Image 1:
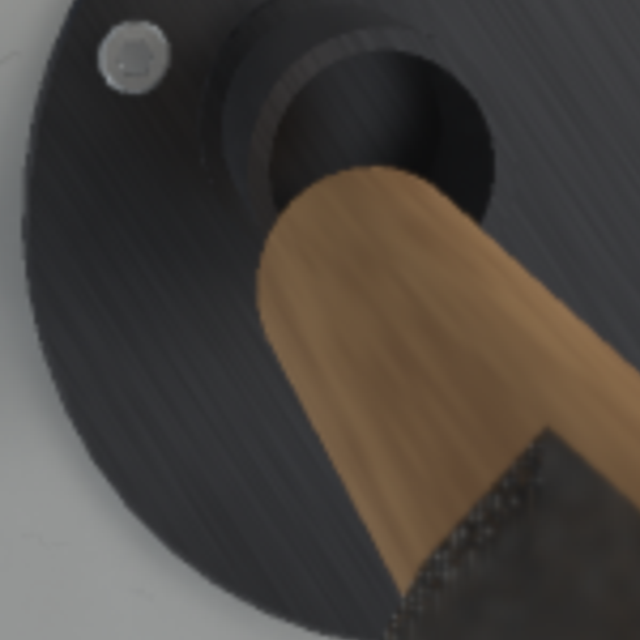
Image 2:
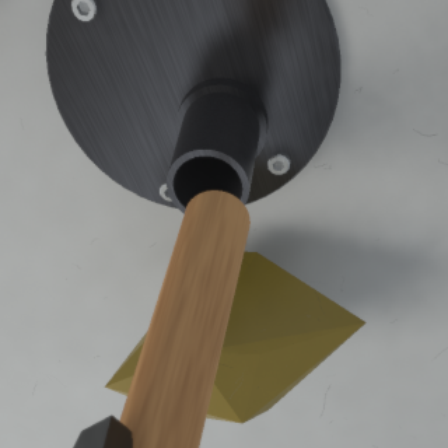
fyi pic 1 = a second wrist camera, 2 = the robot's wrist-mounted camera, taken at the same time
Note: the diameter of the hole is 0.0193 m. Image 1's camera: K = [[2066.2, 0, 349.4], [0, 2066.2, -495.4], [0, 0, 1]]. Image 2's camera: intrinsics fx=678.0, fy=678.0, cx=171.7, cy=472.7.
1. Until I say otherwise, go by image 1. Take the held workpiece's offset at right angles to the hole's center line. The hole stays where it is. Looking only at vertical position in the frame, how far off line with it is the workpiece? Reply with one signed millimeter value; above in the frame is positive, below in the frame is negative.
-6 mm

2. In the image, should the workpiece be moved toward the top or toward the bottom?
Top

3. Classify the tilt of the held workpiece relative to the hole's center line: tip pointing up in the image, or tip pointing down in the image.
up

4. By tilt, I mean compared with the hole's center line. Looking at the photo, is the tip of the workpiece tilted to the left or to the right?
To the left.
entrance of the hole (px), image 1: [383, 167]
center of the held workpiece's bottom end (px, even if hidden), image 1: [364, 277]
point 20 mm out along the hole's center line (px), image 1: [425, 208]
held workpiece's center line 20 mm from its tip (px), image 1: [420, 350]
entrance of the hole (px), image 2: [207, 187]
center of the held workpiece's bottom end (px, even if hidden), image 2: [218, 215]
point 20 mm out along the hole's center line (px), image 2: [196, 237]
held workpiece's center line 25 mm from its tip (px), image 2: [200, 281]
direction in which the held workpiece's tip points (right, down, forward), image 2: [0.21, -0.83, 0.53]
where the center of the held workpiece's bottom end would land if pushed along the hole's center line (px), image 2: [227, 175]
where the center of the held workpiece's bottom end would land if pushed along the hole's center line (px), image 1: [334, 236]
